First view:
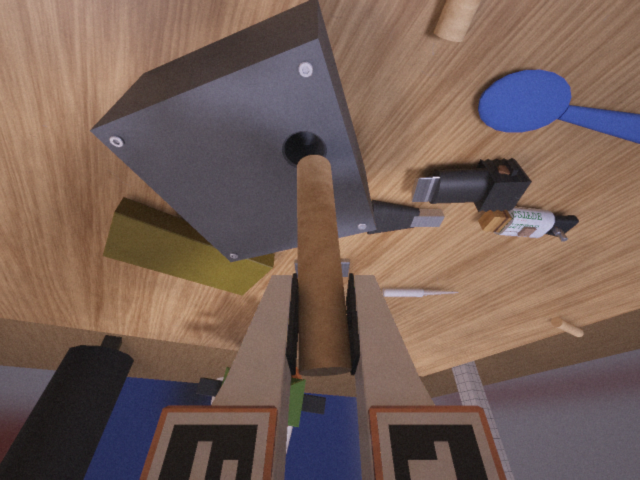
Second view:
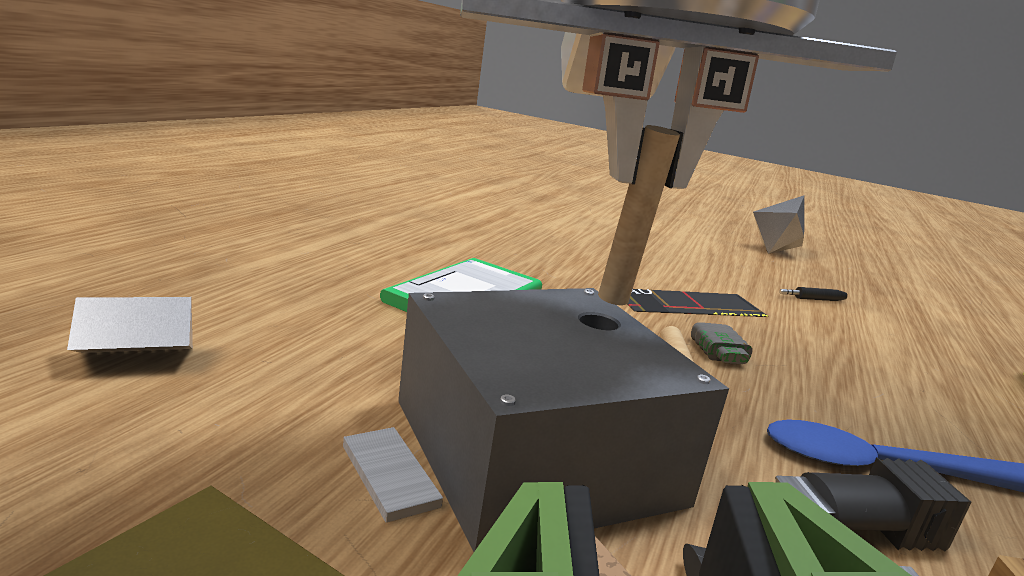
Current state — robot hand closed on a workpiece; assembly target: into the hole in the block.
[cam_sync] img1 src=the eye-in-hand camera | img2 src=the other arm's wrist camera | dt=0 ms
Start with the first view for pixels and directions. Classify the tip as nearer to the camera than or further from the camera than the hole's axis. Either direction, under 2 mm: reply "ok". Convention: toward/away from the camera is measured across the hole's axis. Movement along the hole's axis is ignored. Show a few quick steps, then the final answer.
The first view: tip at (313, 168), hole at (304, 151)
The second view: tip at (613, 297), hole at (599, 320)
Let g be the gap along the axis, d the offset away from the first view's camera, and s the offset to the right in the first view
s ≈ 3.2 mm
In the first view it looks 5.0 mm out along the axis: 0.57 g + 0.82 d - 0.02 s = 5.0
In the second view it looks 8.9 mm out along the axis: 0.93 g - 0.36 d + 0.09 s = 8.9
Solving: g = 9.2 mm, d = -0.2 mm
Answer: ok
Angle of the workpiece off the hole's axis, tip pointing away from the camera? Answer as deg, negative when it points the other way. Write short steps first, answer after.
Tip at (313, 168)
50 mm back along its center line: (323, 326)
If it were straight, that would be at (313, 319)
The difference has a component of 8.3 px further from the camera
At about 1.85 px/mm, that's 8.3 / 1.85 = 4.5 mm
Its rear end leans asin(4.5 / 50) = 5° that way, so its tip points nearer to the camera
Answer: -5
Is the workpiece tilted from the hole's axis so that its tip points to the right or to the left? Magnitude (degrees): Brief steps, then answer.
Tip at (313, 168)
50 mm back along its center line: (323, 326)
If it were straight, that would be at (313, 319)
The difference has a component of 10.5 px to the right
At about 4.68 px/mm, that's 10.5 / 4.68 = 2.2 mm
Its rear end leans asin(2.2 / 50) = 3° that way, so its tip points to the left
Answer: left, 3 degrees
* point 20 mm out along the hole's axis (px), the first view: (302, 191)
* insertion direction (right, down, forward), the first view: [-0.02, -0.77, 0.64]
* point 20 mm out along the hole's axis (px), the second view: (610, 267)
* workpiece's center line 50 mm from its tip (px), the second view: (654, 158)
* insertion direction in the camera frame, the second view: [-0.14, 0.93, 0.35]
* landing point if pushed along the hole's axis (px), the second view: (608, 321)
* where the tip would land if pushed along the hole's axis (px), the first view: (313, 151)
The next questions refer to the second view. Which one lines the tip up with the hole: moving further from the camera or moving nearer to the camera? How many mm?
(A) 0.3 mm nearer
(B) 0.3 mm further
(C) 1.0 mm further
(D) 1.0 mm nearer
D
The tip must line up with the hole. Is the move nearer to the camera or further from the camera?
nearer
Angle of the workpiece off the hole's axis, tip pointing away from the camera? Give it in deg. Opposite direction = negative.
4
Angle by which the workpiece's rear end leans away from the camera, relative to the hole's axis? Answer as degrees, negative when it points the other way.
-4
